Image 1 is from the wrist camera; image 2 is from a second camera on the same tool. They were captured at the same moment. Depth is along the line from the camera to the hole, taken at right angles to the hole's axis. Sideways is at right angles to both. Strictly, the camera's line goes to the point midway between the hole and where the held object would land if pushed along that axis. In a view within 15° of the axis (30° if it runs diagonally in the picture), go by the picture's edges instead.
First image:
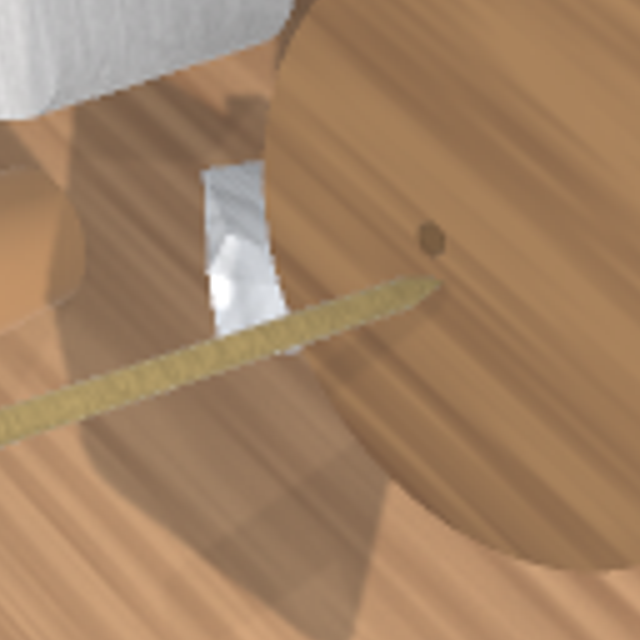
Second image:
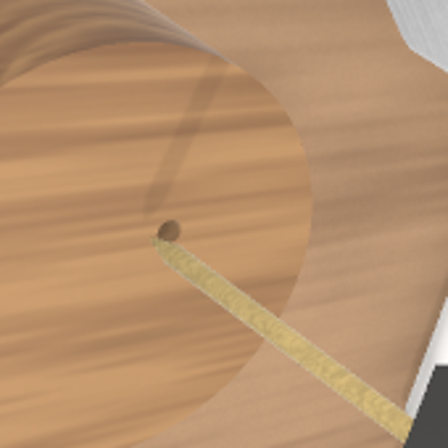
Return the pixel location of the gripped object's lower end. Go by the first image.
x=441, y=281
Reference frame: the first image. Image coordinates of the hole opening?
x=431, y=239
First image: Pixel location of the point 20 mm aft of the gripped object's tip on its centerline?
x=207, y=359
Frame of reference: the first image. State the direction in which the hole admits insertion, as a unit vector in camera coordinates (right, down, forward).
[0.73, -0.30, 0.61]
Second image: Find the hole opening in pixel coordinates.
x=169, y=232
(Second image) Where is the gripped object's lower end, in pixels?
x=151, y=239
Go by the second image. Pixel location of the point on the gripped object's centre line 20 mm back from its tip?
x=295, y=345
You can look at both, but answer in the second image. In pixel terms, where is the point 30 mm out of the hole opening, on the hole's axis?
x=367, y=392
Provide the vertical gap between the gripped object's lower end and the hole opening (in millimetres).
1.8
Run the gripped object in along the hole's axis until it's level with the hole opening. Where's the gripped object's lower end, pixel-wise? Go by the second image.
x=141, y=230
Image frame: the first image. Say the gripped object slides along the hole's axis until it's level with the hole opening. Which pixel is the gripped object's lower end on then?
x=458, y=273
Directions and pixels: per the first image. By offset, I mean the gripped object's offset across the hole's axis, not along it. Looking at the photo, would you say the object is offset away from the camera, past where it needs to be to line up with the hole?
No
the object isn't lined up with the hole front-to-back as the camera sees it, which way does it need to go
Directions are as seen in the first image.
back, away from the camera
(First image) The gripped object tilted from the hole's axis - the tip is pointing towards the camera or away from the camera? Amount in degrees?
1.2 degrees towards
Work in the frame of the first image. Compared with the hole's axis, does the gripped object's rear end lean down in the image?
No
